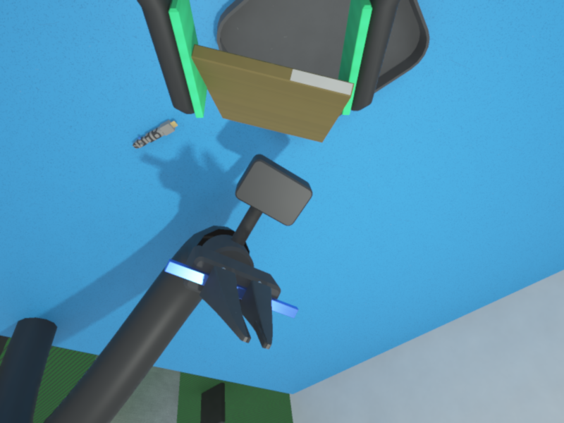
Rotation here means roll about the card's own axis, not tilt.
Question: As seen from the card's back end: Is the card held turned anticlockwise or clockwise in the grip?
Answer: Clockwise

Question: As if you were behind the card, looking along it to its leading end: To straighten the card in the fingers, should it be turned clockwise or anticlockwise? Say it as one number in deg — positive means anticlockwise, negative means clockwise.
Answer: 15

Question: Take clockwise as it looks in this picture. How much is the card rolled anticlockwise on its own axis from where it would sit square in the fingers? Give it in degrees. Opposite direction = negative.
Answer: -15

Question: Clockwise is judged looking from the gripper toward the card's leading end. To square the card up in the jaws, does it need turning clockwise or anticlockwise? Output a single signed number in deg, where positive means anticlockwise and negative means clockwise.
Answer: 15
